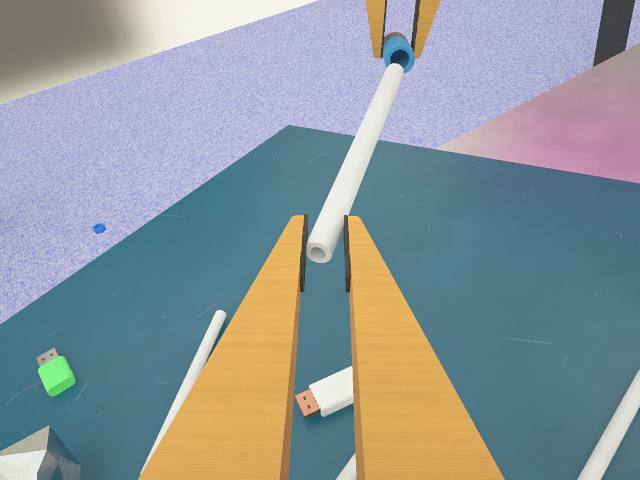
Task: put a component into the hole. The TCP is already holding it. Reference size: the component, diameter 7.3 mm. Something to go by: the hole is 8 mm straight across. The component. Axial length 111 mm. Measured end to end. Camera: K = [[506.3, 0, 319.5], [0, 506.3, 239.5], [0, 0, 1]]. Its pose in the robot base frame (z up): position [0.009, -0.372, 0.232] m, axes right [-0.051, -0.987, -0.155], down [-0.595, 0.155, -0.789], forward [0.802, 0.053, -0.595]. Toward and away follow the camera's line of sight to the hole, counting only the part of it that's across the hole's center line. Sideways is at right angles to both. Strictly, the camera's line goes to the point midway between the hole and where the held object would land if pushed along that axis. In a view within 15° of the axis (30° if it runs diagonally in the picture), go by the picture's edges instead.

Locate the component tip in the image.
[394, 72]
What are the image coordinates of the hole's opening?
[399, 60]
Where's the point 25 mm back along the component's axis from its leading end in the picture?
[383, 99]
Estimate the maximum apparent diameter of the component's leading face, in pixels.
18
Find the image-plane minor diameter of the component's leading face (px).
17
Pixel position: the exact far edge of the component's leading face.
[397, 80]
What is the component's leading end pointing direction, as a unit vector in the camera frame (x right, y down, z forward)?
[0.28, -0.65, 0.71]
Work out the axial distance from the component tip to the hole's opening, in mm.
10.0
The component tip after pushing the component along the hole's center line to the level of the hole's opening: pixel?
[392, 65]
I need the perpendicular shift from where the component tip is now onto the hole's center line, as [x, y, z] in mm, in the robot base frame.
[-0.1, -3.4, 1.6]
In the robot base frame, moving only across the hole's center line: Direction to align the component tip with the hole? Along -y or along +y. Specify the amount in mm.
3.4 mm -y
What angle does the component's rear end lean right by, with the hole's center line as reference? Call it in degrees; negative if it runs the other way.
-17
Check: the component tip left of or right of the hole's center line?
left
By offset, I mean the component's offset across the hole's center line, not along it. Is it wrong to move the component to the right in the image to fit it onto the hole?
No
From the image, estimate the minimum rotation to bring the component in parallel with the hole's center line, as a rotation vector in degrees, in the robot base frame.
[1, 5, 16]
